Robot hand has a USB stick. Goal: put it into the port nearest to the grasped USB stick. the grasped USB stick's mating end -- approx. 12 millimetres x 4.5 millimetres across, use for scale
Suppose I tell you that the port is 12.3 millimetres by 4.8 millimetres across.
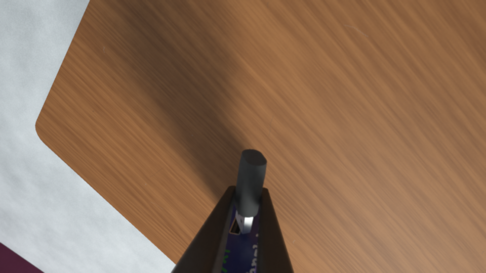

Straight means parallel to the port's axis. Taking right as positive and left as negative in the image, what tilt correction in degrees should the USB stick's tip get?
7°
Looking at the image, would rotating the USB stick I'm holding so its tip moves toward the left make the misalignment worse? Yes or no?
Yes
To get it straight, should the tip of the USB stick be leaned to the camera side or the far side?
Lean it 4° to the camera side.
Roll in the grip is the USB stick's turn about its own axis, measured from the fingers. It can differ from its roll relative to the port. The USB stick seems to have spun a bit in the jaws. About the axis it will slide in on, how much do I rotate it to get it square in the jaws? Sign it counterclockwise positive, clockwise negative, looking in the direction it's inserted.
-24°
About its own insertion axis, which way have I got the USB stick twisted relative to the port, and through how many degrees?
Counterclockwise, through 34 degrees.
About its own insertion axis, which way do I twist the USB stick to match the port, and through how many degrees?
Clockwise, through 34 degrees.
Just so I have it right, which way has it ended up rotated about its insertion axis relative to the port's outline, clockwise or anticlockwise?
Anticlockwise
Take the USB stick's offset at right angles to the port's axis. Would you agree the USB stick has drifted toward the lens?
Yes
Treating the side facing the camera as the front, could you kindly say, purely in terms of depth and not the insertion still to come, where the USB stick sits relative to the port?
In front of it
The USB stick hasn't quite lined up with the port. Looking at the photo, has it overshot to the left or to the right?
It has overshot to the right.
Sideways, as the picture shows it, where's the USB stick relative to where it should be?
Too far right
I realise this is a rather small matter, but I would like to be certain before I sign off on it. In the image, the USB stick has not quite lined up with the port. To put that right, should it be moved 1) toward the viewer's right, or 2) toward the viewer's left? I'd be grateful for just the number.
2
